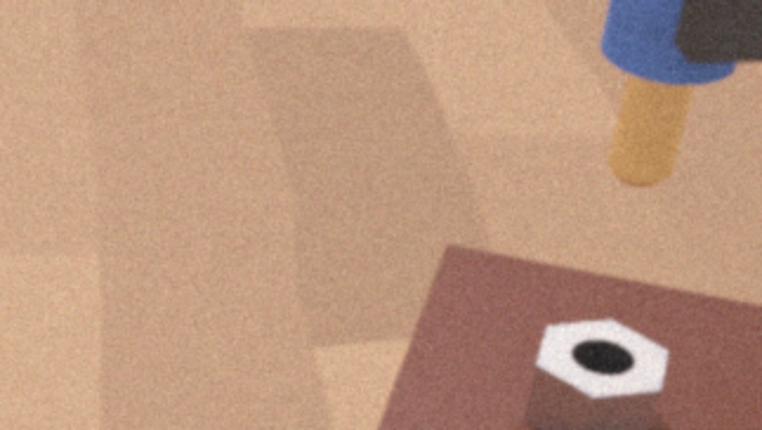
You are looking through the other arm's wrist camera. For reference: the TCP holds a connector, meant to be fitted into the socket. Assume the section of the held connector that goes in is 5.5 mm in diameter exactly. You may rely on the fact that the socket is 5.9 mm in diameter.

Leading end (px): (637,175)
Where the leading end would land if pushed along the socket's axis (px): (595,341)

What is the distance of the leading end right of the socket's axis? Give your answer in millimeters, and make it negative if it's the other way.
-1.0

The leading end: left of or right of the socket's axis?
Left
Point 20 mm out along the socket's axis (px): (654,158)
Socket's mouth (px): (602,357)

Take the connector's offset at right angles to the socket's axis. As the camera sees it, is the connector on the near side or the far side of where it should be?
the far side

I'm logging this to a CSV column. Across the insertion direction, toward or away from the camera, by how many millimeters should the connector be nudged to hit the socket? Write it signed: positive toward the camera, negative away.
2.3
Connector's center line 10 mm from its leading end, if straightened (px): (665,65)
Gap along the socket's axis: 17.0 mm

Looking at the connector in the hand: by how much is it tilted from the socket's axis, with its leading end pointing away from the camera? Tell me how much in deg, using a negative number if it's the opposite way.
0

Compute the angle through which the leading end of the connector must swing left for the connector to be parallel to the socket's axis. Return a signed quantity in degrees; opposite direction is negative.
0
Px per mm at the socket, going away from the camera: 6.1
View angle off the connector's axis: 62°
